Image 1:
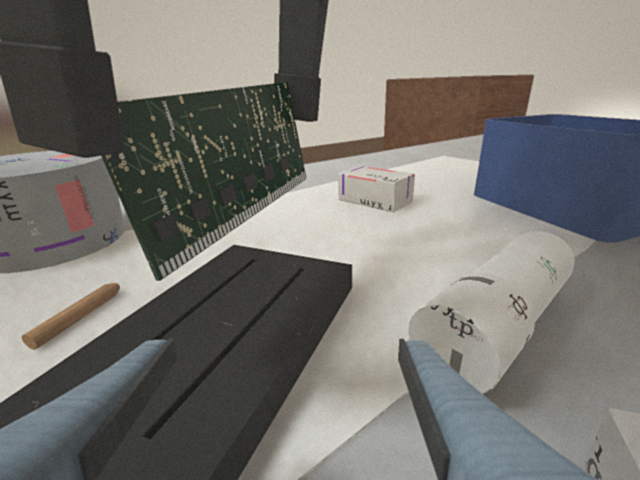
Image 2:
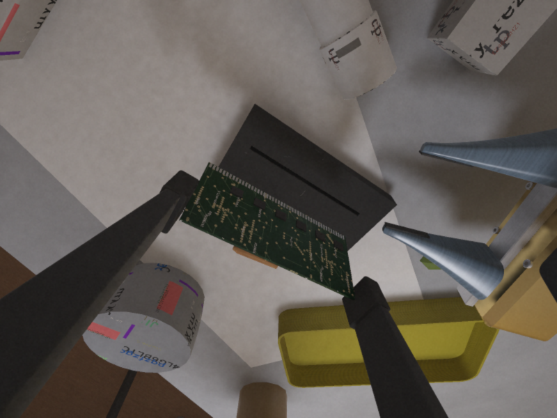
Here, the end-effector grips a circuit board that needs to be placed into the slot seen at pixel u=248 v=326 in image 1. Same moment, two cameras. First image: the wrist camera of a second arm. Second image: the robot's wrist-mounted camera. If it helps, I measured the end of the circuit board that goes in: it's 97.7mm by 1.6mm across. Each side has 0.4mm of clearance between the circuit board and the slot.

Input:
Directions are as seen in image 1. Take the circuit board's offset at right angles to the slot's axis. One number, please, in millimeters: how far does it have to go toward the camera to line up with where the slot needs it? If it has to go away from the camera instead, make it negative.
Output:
+17.7 mm
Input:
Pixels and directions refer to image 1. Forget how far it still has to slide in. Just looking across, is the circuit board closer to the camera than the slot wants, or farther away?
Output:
farther away
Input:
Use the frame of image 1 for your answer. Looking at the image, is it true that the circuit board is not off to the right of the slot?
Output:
No
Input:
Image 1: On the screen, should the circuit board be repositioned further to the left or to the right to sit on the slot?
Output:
It should be repositioned further to the left.
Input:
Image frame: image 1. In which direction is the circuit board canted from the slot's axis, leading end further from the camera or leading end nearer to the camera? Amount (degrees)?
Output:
3° nearer
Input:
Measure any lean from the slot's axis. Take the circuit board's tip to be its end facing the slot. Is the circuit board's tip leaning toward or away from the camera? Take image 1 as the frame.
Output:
It's leaning toward the camera.
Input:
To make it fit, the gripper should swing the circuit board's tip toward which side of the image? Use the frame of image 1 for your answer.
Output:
Left
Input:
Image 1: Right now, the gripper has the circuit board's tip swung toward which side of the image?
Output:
Right
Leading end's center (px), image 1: (253,214)
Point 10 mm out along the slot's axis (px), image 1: (245,305)
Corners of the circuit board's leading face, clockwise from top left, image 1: (163,276), (302,180), (304,180), (167,276)
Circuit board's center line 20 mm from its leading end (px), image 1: (240,165)
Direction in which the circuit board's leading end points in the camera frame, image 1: [0.17, 0.90, 0.40]
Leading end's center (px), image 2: (282,203)
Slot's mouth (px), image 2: (308,183)
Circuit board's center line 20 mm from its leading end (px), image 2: (280,226)
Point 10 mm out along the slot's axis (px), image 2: (309,189)
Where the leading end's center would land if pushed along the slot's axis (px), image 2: (283,174)
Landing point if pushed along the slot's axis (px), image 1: (264,298)
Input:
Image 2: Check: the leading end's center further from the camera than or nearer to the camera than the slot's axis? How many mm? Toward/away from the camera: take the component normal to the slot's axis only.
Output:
7.9 mm nearer
